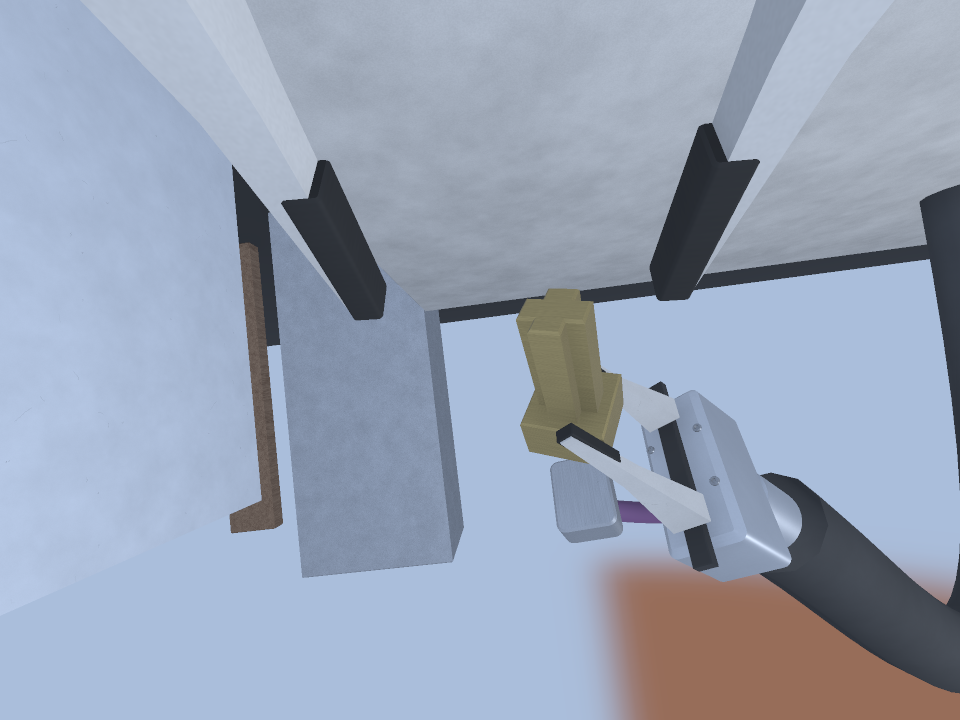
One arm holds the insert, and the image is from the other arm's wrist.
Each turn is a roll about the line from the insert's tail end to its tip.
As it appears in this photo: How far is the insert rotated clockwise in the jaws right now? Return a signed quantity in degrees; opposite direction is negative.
+19

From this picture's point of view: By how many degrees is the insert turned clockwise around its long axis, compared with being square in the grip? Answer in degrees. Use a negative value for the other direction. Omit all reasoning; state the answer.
+19

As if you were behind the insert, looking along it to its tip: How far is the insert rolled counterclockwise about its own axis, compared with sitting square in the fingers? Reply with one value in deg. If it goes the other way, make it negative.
+19
